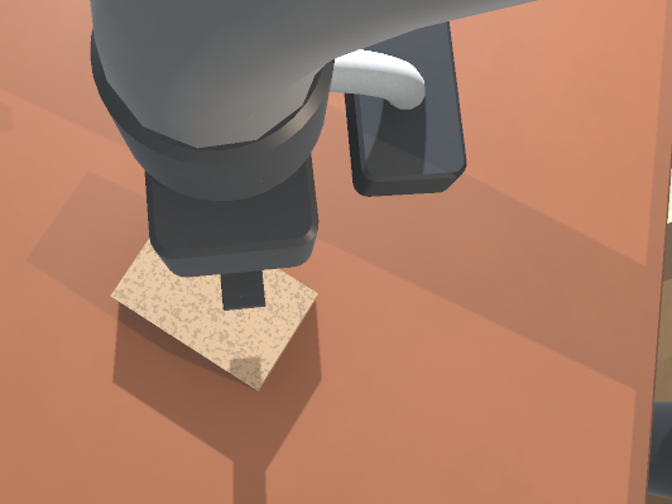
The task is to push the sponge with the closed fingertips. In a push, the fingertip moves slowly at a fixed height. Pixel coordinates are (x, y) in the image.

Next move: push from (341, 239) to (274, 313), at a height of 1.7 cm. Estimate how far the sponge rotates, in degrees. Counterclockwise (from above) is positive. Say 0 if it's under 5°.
-23
